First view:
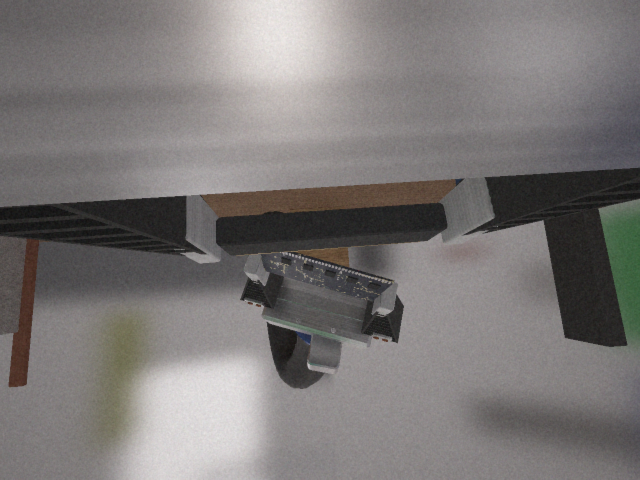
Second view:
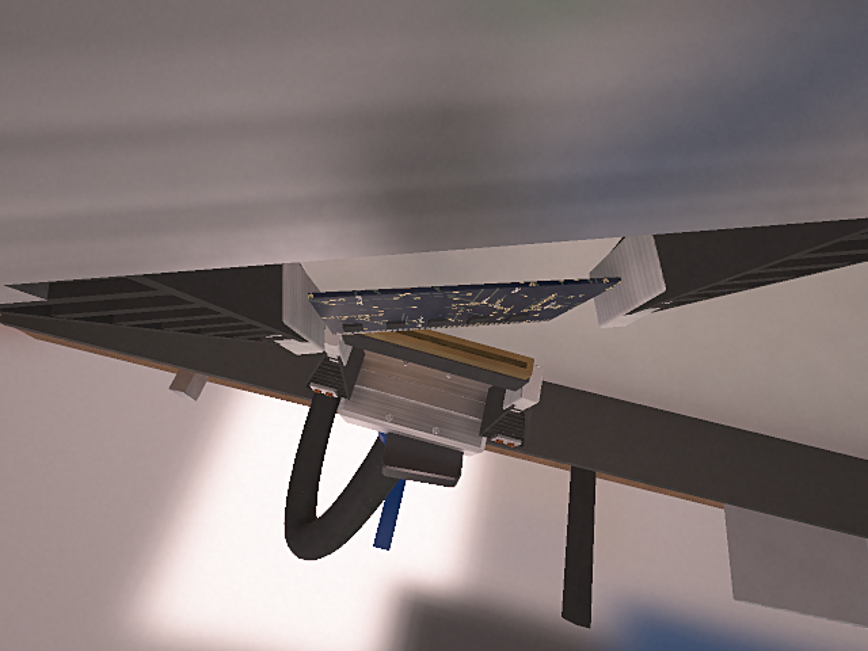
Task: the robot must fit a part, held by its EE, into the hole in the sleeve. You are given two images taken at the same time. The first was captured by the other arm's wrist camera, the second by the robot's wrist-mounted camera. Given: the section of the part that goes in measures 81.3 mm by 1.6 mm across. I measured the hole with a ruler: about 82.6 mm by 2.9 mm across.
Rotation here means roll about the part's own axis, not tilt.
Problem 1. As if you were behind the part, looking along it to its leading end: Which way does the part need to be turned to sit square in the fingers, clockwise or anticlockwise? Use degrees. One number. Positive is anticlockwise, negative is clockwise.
0.2

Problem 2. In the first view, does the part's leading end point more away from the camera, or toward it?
Toward
